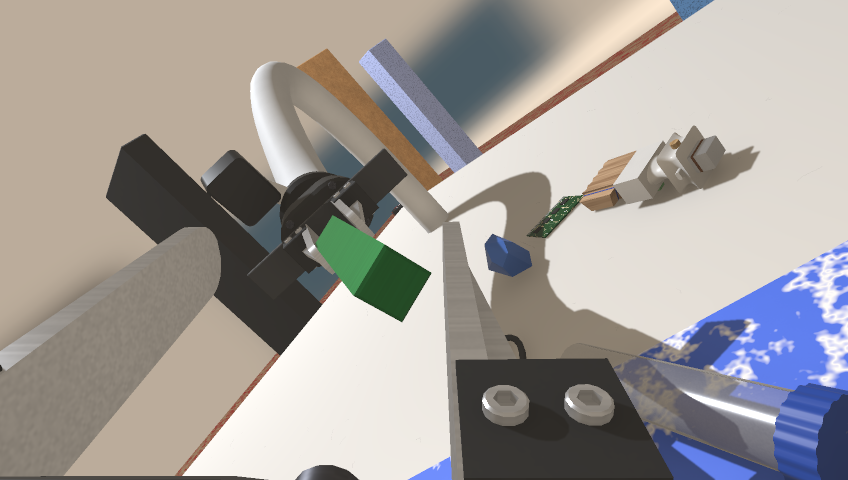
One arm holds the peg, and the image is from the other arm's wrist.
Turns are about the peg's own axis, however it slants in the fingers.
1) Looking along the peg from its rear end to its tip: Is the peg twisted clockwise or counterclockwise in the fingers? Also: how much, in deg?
15° clockwise
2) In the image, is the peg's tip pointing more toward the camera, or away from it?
Toward
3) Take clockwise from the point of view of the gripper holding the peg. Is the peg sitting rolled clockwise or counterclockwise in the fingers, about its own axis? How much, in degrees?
15° clockwise
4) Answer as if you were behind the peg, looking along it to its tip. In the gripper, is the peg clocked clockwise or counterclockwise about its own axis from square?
Clockwise
